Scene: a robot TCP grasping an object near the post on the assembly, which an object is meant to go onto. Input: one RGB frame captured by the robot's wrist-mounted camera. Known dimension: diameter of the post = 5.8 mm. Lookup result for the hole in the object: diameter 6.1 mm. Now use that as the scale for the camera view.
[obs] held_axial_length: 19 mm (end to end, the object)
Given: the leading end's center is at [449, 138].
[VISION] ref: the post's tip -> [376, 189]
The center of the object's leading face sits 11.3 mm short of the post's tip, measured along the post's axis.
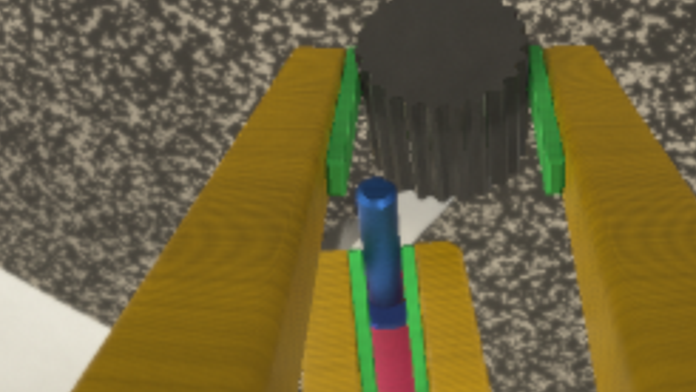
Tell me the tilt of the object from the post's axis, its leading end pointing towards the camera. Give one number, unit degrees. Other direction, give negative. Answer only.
-1
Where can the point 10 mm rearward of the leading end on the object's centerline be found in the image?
[445, 91]
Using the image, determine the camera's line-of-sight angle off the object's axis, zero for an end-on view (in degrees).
37
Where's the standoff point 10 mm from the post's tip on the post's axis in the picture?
[372, 146]
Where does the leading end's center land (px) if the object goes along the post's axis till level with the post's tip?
[449, 187]
